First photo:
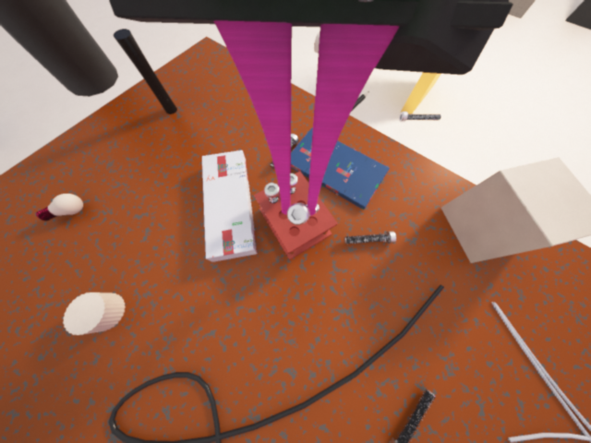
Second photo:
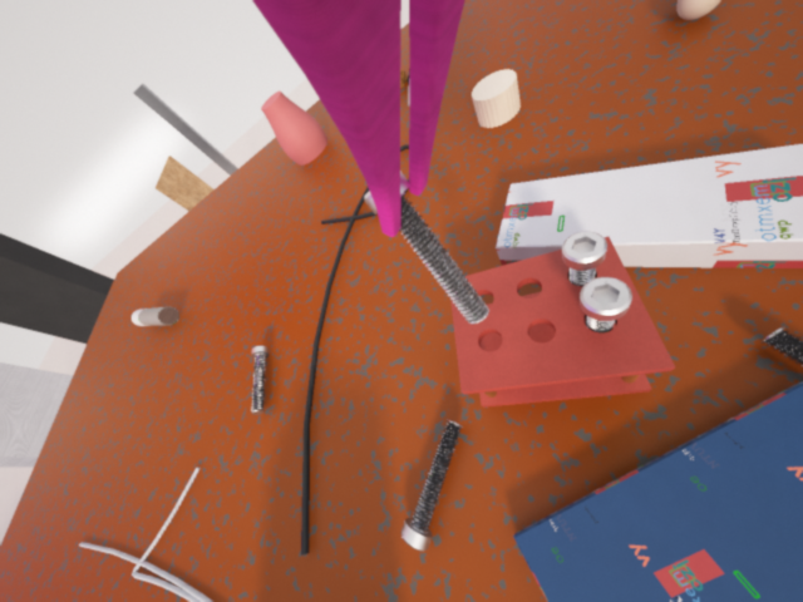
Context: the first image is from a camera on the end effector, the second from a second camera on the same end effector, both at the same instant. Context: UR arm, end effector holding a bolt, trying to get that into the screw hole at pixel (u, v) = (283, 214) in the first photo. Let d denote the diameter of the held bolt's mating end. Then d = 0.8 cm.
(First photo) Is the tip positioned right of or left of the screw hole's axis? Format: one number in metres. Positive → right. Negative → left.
0.0256

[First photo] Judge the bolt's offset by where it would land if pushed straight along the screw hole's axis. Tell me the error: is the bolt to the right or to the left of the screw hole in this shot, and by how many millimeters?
To the right, 25.6 millimeters

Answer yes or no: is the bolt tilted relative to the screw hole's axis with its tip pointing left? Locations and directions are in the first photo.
no

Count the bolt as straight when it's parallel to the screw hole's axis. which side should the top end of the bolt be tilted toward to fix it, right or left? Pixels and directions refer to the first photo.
right

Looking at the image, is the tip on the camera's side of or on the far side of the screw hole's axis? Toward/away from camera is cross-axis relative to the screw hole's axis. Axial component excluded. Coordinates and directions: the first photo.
camera's side

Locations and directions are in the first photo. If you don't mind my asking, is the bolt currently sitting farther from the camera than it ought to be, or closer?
closer

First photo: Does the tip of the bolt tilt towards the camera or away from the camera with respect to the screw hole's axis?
away

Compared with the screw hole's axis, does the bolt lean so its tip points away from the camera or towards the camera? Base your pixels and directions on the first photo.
away
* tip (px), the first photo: [314, 207]
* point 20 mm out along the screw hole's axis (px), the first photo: [282, 205]
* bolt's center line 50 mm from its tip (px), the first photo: [297, 214]
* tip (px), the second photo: [478, 315]
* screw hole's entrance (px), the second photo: [529, 288]
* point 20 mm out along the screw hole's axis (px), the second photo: [522, 260]
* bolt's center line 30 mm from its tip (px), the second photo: [424, 242]
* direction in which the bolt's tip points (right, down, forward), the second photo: [0.61, 0.73, 0.31]
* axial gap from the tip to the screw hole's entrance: 0.0246 m
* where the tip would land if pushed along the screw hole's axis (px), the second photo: [494, 341]
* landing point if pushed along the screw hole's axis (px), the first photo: [311, 219]
